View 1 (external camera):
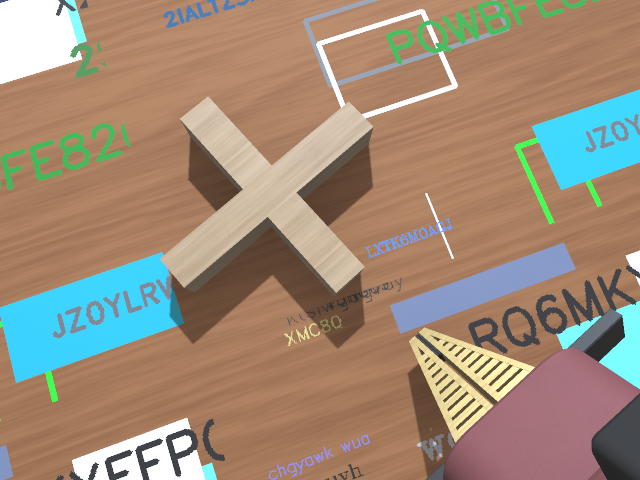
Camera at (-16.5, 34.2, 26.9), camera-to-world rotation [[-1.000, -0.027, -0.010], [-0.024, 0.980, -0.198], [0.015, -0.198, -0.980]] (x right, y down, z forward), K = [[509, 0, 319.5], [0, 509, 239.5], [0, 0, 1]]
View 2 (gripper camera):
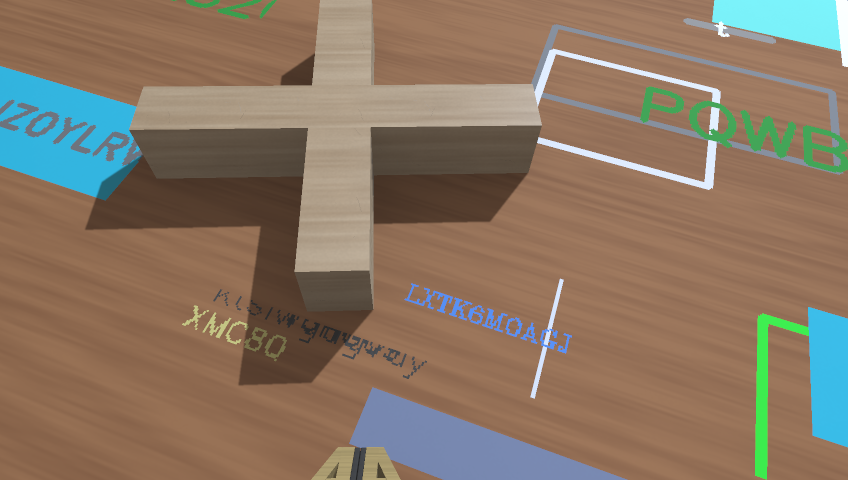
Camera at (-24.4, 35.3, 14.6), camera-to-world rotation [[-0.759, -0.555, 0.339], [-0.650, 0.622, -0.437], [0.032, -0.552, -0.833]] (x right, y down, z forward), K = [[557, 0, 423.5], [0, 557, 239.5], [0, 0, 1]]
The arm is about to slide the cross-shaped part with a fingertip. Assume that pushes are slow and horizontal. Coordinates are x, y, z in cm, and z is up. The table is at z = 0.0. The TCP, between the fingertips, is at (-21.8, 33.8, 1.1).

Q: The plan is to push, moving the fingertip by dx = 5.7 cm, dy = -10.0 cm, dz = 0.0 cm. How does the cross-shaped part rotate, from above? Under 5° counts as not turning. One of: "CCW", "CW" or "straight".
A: CCW

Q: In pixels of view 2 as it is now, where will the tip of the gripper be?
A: (444, 115)

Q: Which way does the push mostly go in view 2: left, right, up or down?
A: up
